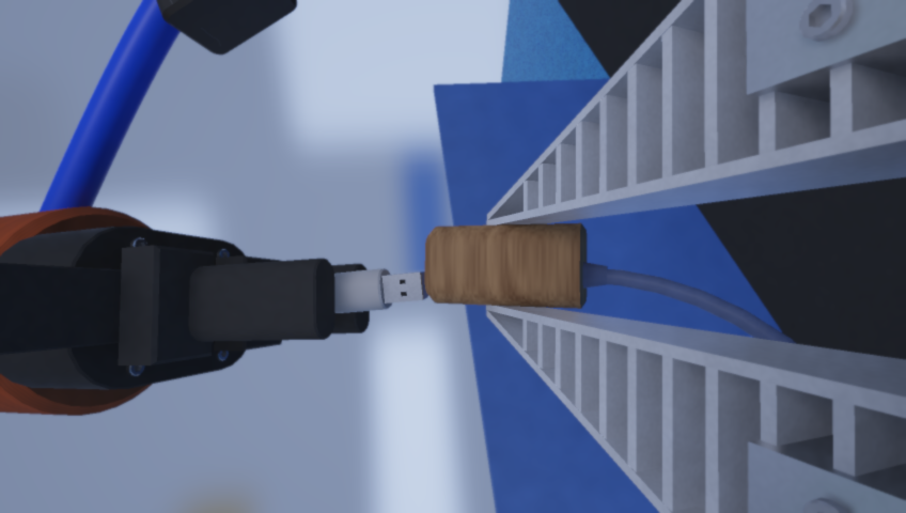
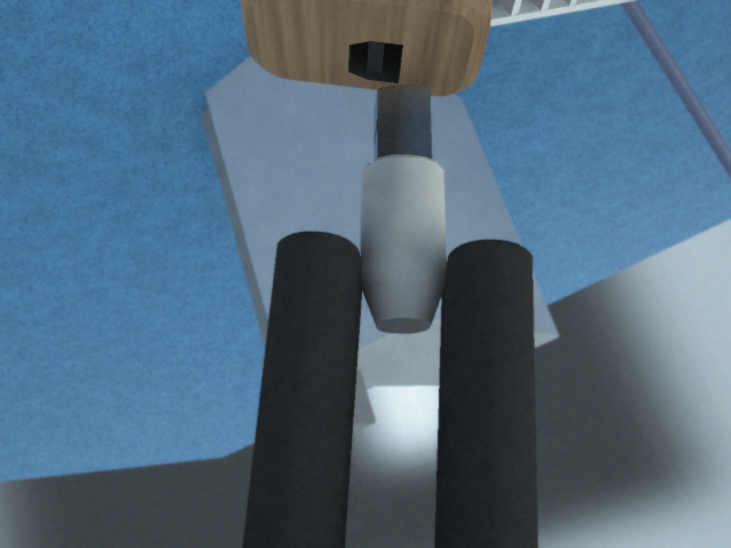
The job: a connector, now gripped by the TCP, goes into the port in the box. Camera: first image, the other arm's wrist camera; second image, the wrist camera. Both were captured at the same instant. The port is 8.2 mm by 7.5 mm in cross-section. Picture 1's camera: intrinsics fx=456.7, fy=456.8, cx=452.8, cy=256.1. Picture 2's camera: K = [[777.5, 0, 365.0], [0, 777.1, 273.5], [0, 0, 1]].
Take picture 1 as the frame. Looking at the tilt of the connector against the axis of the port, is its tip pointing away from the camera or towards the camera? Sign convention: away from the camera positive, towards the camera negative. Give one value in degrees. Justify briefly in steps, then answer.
Tip at (425, 285)
20 mm back along its center line: (362, 290)
If it were straight, that would be at (365, 283)
The difference has a component of 3.7 px towards the camera
At about 1.69 px/mm, that's 3.7 / 1.69 = 2.2 mm
Its rear end leans asin(2.2 / 20) = 6° that way, so its tip points away from the camera
Answer: 6
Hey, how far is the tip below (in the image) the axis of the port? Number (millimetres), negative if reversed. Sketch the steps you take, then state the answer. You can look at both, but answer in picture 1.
Tip at (425, 285), port at (441, 273)
Gap along the axis ≈ 3.4 mm
Pushed straight in, it lands at (436, 285)
Its miss has a component of 12.3 px down in the image
Scale that way ≈ 3.4 px/mm
Offset = 12.3 / 3.4 = 3.6 mm
Answer: 3.6
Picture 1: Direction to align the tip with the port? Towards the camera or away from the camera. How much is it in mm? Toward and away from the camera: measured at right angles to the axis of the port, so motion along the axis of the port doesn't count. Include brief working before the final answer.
Picture 1: tip at (425, 285), port at (441, 273)
Picture 2: tip at (400, 99), port at (374, 61)
Let g be the gap along the axis, d the offset away from picture 1's camera, and s the offset downward in picture 1
s ≈ 3.6 mm
In picture 1 it looks 4.7 mm out along the axis: 0.94 g - 0.35 d = 4.7
In picture 2 it looks 4.5 mm across the axis (right is positive): -1.0 d + 0.08 s = 4.5
Solving: g = 3.4 mm, d = -4.2 mm
Answer: 4.2 mm away
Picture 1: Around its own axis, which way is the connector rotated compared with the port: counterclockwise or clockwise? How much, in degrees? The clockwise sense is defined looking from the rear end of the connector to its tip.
3 degrees clockwise
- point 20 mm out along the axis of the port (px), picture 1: (382, 272)
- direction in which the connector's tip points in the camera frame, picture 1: [0.97, -0.10, -0.22]
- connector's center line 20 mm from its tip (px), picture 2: (402, 226)
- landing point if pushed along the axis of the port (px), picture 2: (402, 81)
